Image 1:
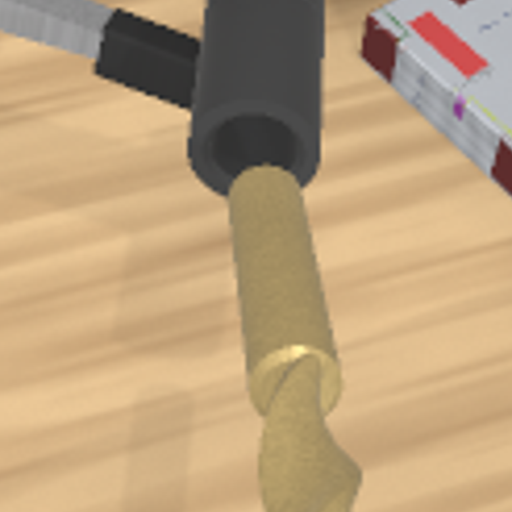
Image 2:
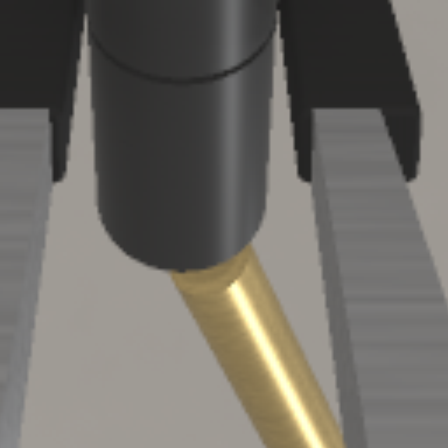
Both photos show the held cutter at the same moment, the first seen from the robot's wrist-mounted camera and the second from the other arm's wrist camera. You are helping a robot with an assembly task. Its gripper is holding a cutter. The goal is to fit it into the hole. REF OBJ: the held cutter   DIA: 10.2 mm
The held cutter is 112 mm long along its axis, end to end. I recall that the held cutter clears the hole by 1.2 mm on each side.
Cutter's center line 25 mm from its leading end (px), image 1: [278, 282]

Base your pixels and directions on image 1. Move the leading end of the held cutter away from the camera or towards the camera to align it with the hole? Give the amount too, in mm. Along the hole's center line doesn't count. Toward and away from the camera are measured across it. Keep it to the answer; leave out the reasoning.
2.6 mm away

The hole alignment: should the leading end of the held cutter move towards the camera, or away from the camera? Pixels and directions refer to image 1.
Away
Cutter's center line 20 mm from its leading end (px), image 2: [251, 337]
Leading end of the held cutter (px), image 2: [205, 249]

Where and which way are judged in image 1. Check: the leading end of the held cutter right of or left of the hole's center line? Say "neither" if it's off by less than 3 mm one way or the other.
neither
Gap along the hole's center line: 12.3 mm
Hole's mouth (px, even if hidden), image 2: [181, 193]
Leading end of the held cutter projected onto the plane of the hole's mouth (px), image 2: [207, 183]
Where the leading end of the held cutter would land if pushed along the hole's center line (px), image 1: [268, 140]
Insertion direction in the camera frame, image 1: [0.00, -0.70, 0.71]
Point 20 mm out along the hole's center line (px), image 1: [246, 248]

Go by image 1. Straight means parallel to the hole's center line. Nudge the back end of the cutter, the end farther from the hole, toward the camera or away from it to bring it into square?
Away from it
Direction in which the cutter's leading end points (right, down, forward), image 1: [-0.12, -0.48, 0.87]
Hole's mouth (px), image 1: [254, 153]
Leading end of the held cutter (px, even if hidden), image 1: [264, 196]
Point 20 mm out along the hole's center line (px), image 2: [181, 300]
